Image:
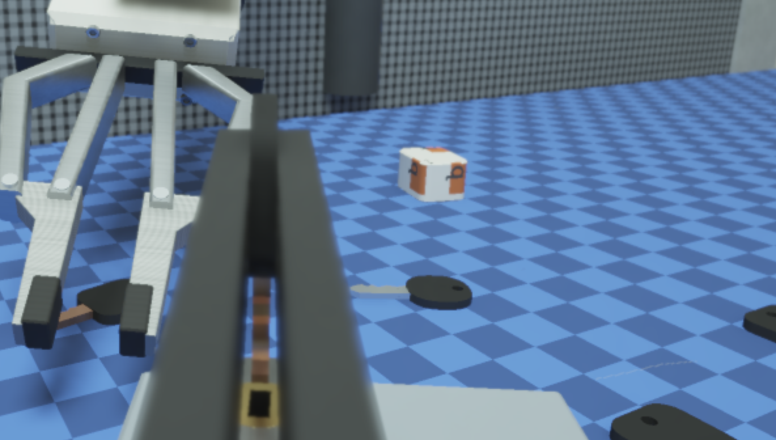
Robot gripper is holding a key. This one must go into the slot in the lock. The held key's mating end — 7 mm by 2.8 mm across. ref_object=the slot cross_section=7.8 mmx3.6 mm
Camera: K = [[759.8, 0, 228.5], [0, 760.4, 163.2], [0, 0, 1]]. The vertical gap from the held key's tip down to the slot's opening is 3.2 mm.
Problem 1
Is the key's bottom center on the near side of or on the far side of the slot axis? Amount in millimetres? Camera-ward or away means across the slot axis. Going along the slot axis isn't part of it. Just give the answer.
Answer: far side, 1.9 mm
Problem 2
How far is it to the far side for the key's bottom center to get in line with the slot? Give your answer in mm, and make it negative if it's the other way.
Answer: -1.9
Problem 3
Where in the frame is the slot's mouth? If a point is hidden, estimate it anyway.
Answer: [259, 403]
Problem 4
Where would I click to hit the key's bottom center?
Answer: [260, 379]
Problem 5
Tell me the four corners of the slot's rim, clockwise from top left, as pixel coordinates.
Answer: [250, 389], [271, 391], [269, 418], [247, 417]
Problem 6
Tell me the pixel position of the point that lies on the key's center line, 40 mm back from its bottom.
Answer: [264, 139]
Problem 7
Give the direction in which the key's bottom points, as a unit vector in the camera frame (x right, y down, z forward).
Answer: [0.00, 0.96, 0.26]
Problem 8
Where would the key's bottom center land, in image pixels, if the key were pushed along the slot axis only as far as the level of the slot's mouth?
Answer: [259, 397]
